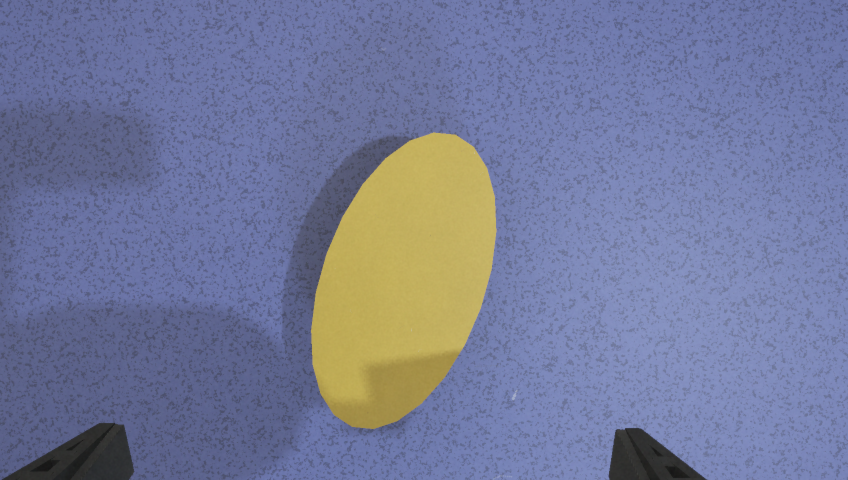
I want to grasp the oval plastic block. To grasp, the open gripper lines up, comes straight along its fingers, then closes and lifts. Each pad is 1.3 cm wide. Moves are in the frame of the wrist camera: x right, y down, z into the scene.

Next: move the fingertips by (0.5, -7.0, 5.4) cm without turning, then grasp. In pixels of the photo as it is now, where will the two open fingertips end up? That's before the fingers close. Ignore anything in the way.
(234, 166) and (570, 169)

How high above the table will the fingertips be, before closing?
3.2 cm

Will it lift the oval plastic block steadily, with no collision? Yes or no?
No

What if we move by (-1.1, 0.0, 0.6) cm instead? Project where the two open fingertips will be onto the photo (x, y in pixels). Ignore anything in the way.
(98, 436) and (557, 441)

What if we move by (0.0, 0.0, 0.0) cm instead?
(131, 447) and (611, 452)
